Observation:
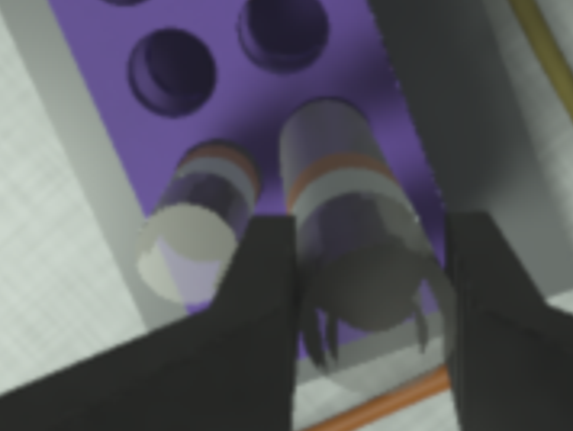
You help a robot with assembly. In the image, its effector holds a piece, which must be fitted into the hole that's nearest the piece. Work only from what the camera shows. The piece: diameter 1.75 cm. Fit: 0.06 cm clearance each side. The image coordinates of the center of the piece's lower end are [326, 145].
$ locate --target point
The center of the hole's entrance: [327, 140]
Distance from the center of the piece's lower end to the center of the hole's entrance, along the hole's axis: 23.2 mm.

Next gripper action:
Swing the piece's back end 4° to the left, pivoting on its tip. Move the piece 0.39 cm toward the bottom of the picture. Then push it straight in.
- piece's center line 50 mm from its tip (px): [348, 219]
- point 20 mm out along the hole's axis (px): [326, 162]
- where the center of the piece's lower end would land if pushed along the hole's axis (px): [327, 121]
